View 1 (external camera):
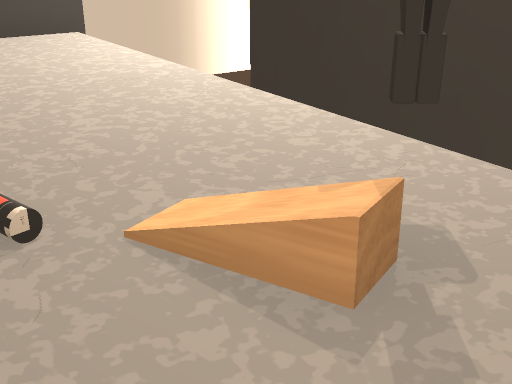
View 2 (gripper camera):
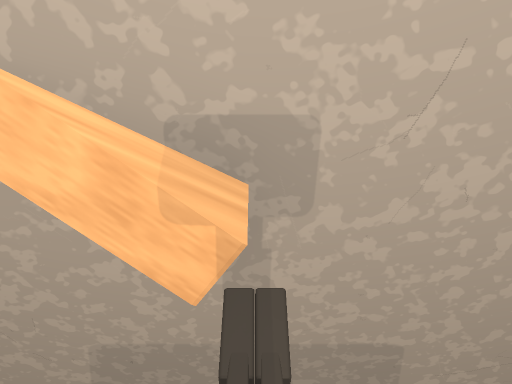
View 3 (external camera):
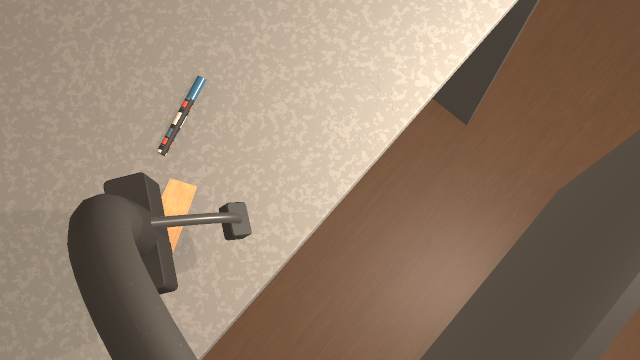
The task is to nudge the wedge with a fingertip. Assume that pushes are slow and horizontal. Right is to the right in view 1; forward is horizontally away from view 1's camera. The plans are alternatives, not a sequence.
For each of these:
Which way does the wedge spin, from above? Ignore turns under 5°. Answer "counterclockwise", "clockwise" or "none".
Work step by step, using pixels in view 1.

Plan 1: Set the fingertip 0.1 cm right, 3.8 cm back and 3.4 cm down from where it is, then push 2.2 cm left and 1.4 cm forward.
Center of mass: (287, 230)
Path: (432, 218) to (362, 203)
The line of the push goes through the center of mass.
That leaves almost no lever to turn it.
Answer: none

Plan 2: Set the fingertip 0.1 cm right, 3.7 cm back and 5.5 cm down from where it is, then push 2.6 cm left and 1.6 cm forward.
Center of mass: (287, 230)
Path: (426, 270) to (350, 250)
The line of the push goes through the center of mass.
That leaves almost no lever to turn it.
Answer: none
